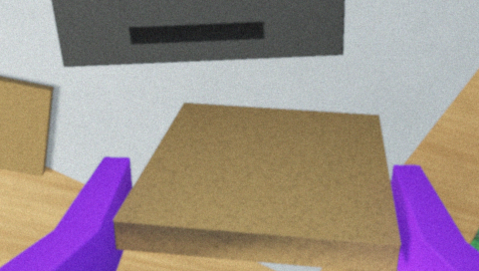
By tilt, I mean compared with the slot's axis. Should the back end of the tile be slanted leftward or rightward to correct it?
It should be slanted rightward.

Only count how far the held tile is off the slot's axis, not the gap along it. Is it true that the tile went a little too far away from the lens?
No

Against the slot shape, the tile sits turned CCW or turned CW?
CW

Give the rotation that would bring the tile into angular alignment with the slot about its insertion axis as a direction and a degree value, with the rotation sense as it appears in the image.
anticlockwise 3 deg

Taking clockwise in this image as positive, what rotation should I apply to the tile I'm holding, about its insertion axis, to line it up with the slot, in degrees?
-3°

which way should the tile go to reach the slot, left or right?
left
